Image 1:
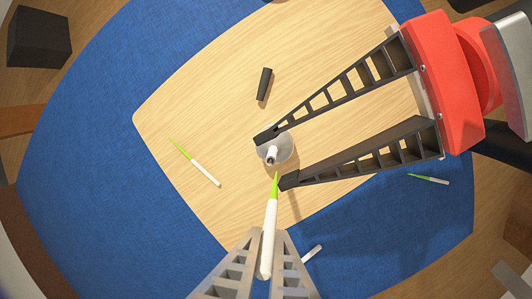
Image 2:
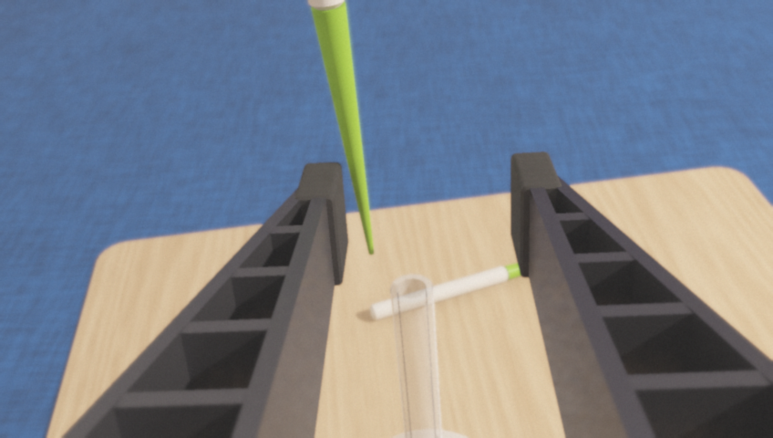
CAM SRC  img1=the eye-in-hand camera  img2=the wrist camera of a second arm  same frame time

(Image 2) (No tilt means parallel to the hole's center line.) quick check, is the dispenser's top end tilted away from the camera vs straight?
yes
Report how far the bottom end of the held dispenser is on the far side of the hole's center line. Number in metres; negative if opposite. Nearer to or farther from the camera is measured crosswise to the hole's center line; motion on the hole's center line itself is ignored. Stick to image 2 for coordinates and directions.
-0.0025
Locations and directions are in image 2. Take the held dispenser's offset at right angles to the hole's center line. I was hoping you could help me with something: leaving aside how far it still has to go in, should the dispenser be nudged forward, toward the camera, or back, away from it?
back
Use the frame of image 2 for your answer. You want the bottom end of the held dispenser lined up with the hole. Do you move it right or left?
right
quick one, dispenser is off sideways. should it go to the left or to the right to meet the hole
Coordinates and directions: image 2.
to the right
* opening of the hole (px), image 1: (270, 161)
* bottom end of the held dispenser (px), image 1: (276, 171)
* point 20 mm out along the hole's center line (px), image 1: (268, 167)
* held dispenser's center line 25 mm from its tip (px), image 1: (275, 183)
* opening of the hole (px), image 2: (411, 288)
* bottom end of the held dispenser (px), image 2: (371, 253)
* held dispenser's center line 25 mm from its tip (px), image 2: (352, 146)
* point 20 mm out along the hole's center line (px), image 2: (405, 213)
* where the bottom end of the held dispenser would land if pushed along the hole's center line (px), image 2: (376, 299)
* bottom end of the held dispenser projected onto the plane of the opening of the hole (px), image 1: (277, 166)
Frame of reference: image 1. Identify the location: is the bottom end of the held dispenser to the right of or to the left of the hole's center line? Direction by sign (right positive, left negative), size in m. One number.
0.0069
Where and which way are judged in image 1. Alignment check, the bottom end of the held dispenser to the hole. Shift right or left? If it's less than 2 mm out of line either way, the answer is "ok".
left
